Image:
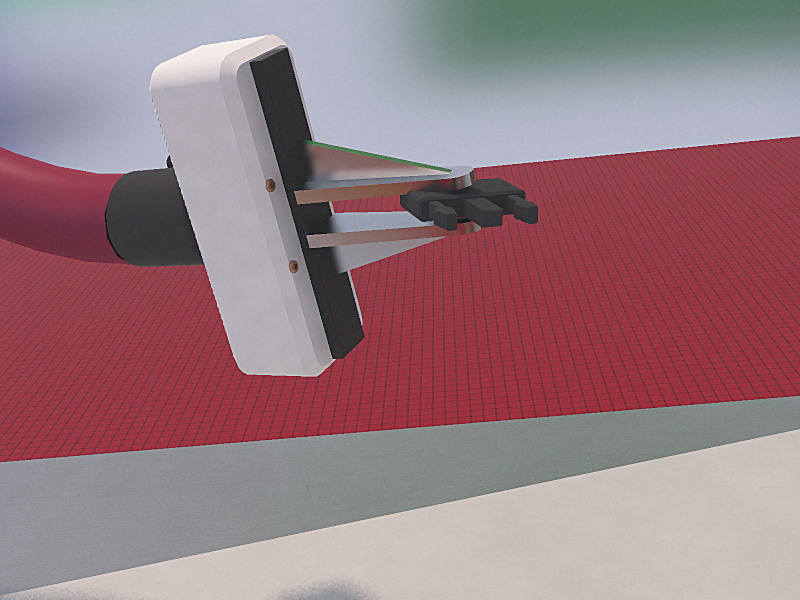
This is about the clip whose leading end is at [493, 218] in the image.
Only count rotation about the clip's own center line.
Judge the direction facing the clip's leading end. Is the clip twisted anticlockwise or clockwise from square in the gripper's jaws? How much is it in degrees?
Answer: 13 degrees clockwise
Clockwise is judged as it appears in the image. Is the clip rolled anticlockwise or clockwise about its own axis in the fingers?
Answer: clockwise
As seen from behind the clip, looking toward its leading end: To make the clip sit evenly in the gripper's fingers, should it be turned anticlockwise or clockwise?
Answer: clockwise
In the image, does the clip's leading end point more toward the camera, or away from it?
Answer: toward
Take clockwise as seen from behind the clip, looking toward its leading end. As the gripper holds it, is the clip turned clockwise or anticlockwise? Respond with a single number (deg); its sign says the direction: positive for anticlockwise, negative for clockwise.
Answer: 13
